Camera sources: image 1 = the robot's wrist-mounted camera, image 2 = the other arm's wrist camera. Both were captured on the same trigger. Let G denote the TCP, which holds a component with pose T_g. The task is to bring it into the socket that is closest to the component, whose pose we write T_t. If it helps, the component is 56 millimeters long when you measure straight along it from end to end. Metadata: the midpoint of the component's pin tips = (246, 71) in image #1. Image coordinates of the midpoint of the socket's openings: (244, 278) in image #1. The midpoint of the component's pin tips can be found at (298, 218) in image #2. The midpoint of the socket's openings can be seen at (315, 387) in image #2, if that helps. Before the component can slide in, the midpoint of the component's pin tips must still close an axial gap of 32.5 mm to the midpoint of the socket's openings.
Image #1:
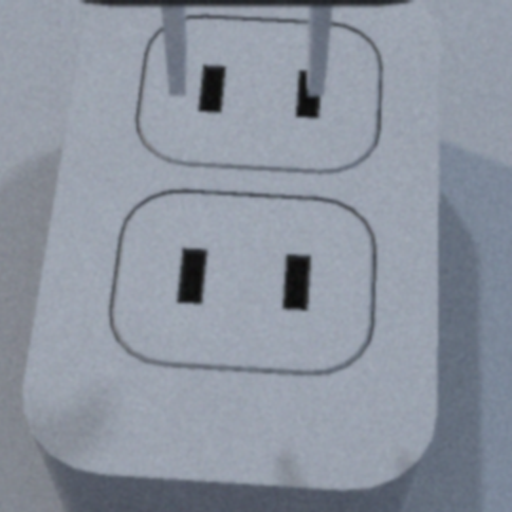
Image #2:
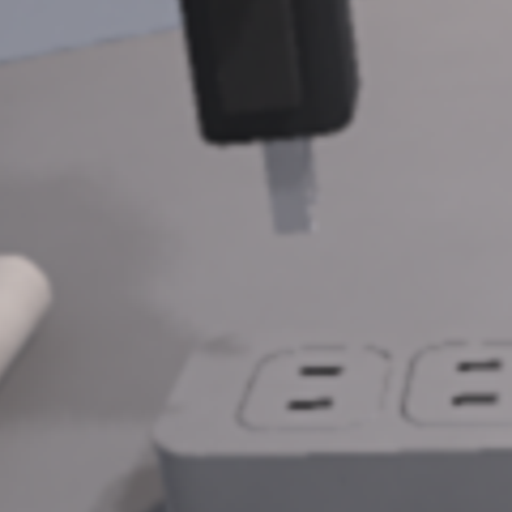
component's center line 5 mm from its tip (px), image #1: (246, 30)
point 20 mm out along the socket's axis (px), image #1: (244, 168)
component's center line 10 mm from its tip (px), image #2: (290, 163)
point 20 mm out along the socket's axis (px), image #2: (302, 285)
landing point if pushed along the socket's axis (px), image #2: (320, 387)
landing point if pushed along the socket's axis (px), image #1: (246, 273)
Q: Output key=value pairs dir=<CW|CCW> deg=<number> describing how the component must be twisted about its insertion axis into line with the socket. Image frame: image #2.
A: dir=CW deg=4.1
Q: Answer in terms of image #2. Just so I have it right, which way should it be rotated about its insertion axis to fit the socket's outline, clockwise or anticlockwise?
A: Clockwise
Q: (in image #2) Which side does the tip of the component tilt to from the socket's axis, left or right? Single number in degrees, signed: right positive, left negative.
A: 0.8
